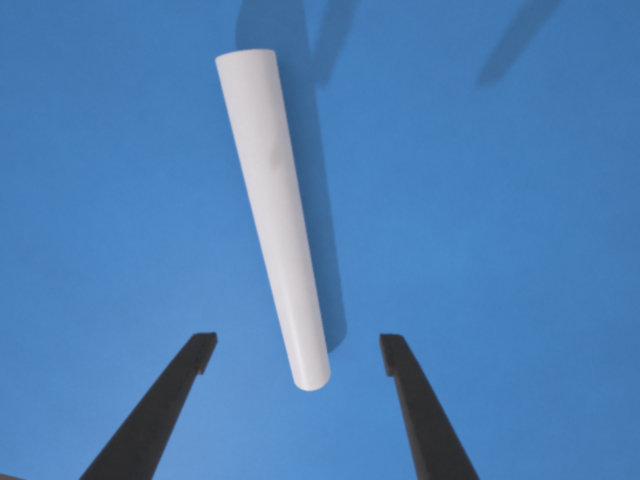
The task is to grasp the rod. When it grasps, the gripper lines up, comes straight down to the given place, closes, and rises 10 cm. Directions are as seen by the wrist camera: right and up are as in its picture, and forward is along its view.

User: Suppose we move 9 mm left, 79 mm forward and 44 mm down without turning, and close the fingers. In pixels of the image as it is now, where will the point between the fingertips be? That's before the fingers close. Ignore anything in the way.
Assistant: [293, 364]

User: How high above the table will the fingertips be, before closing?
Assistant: 13 mm

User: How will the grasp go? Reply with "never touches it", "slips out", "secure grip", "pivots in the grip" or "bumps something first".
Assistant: secure grip

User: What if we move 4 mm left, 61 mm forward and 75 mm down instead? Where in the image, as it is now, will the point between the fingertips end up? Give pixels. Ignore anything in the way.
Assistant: [299, 428]
